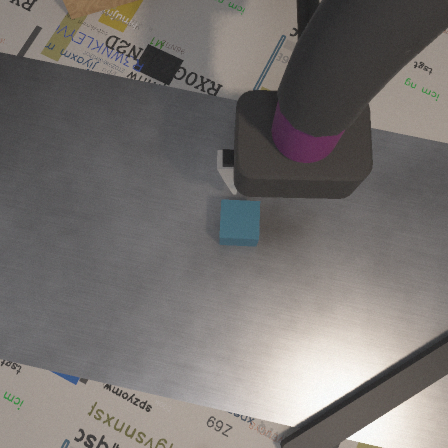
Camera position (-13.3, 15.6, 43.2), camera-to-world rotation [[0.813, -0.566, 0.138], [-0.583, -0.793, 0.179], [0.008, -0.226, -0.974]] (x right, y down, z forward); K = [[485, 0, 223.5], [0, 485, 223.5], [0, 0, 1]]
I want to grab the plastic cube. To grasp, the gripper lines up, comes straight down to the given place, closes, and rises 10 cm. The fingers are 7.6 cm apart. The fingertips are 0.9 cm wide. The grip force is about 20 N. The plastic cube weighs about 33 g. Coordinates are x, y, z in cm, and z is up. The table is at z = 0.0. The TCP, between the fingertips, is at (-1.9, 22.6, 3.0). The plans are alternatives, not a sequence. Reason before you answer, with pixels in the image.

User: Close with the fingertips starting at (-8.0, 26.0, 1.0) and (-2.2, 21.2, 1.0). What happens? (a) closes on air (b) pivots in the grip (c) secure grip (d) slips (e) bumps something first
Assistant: Open fingertips: (200, 204) and (284, 210)
Their height above the table: 1.0 cm
Way in: clear.
The fingers overlap it by 2.3 cm from their tips.
Width at the pads: 3.2 cm
Once gripped, the pads press on it head-on.
Weight: about 33 g
Center of mass: (239, 223), 1.6 cm horizontally from the middle of where it's gripped
The pads can hold that.
Answer: c

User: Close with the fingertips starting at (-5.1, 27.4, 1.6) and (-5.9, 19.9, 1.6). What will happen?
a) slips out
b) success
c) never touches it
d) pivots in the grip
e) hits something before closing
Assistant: Open fingertips: (217, 173) and (260, 244)
Their height above the table: 1.6 cm
Way in: clear.
The fingers overlap it by 1.7 cm from their tips.
Width at the pads: 3.9 cm
Once gripped, the pads press on it about 15° from head-on.
Weight: about 33 g
Center of mass: (239, 223), 0.8 cm horizontally from the middle of where it's gripped
The pads can hold that.
Answer: b

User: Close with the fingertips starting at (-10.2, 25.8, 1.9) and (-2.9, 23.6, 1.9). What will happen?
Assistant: Open fingertips: (181, 218) and (262, 191)
Their height above the table: 1.9 cm
Way in: clear.
The fingers overlap it by 1.5 cm from their tips.
They meet a corner or a slope.
That's too steep for friction to hold.
Answer: It slips out as the fingers close.

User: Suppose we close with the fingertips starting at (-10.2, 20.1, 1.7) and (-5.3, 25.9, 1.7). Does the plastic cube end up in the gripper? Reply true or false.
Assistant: Open fingertips: (219, 271) and (225, 186)
Their height above the table: 1.7 cm
Way in: clear.
The fingers overlap it by 1.6 cm from their tips.
Width at the pads: 3.3 cm
Once gripped, the pads press on it head-on.
Weight: about 33 g
Center of mass: (239, 223), 1.5 cm horizontally from the middle of where it's gripped
The pads can hold that.
Answer: true

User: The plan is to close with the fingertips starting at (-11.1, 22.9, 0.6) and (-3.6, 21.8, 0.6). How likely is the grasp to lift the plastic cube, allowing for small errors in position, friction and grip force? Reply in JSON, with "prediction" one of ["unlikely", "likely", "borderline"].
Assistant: Open fingertips: (192, 253) and (268, 215)
Their height above the table: 0.6 cm
Way in: clear.
The fingers overlap it by 2.7 cm from their tips.
Width at the pads: 4.0 cm
Once gripped, the pads press on it about 10° from head-on.
Weight: about 33 g
Center of mass: (239, 223), 0.5 cm horizontally from the middle of where it's gripped
The pads can hold that.
Answer: {"prediction": "likely"}

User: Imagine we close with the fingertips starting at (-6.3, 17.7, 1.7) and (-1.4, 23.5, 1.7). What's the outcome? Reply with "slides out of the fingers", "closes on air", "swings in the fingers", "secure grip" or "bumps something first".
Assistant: Open fingertips: (272, 267) and (276, 183)
Their height above the table: 1.7 cm
Way in: clear.
Between the pads: nothing. They close 1.0 cm to the side of it.
Answer: closes on air
